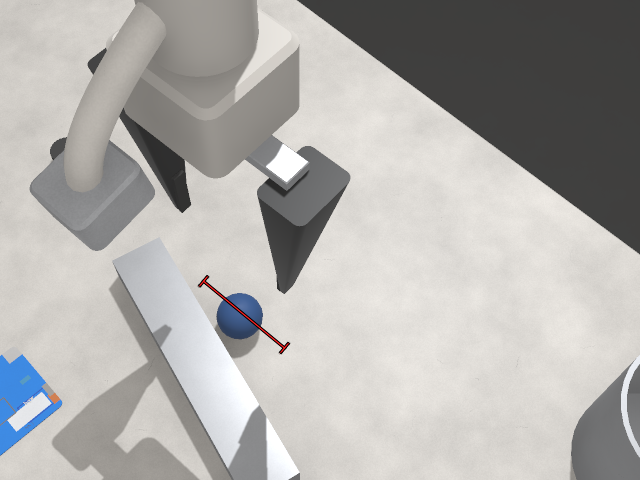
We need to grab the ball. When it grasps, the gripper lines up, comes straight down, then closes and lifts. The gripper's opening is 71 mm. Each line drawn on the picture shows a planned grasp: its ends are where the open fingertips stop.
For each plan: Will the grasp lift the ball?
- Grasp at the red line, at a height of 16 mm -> Yes.
